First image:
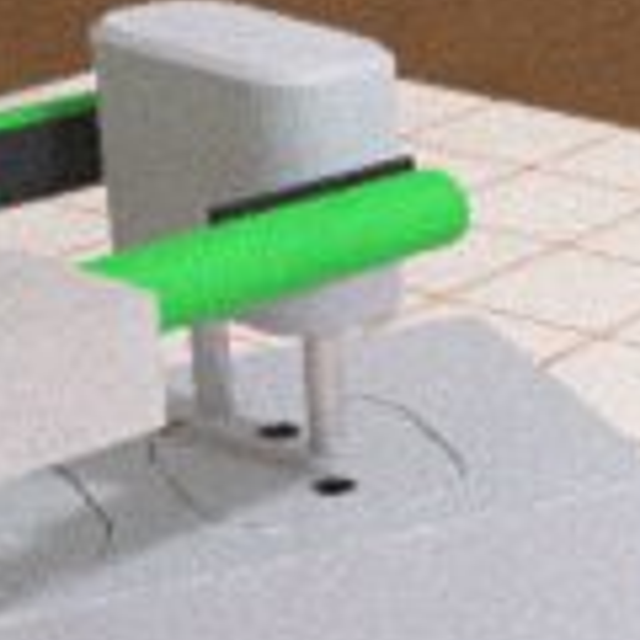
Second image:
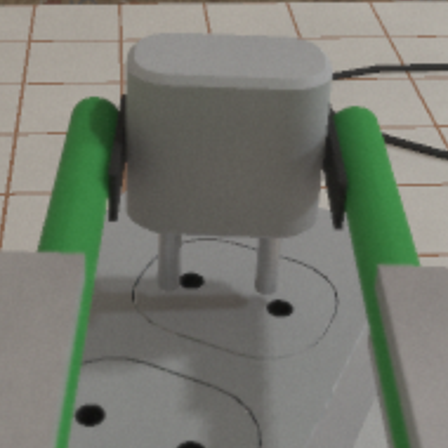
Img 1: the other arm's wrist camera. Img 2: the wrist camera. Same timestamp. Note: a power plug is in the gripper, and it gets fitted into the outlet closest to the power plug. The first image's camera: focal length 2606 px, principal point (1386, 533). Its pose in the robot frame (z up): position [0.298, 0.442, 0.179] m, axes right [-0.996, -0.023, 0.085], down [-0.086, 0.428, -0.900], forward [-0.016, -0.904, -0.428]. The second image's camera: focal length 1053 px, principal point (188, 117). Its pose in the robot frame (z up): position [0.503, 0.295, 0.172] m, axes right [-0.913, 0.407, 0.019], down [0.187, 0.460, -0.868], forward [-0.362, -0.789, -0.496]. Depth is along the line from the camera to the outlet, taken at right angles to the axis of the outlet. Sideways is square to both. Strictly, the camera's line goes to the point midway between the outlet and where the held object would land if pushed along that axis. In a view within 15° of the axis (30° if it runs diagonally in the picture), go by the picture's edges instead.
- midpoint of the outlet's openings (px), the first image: (306, 458)
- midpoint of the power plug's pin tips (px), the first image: (271, 434)
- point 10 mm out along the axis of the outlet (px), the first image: (298, 383)
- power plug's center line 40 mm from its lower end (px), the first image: (248, 117)
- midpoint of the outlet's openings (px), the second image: (235, 294)
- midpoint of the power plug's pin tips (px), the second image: (217, 288)
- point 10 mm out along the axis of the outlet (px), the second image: (237, 253)
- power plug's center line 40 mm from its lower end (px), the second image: (226, 105)
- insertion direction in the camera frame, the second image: [-0.02, 0.87, 0.50]
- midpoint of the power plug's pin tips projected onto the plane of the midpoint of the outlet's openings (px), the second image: (216, 299)
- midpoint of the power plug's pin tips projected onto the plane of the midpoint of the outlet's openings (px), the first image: (273, 455)
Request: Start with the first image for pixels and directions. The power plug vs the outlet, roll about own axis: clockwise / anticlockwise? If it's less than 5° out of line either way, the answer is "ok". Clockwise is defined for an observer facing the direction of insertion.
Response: anticlockwise
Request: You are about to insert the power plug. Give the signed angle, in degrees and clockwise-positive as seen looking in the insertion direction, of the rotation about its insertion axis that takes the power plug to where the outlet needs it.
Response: +24.2°
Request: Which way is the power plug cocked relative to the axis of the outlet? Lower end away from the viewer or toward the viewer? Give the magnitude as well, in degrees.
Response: toward, 0.6°
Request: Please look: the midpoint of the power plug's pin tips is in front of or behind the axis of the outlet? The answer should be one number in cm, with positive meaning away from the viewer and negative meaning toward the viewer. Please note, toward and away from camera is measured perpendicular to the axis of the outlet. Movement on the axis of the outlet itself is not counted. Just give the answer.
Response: 0.17
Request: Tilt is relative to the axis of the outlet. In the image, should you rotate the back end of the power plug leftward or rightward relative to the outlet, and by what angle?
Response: Leftward, 1.7°
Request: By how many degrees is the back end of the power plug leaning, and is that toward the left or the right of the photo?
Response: 1.7°, toward the right.
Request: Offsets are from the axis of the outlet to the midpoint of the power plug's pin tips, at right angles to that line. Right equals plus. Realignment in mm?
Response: 3.6 mm
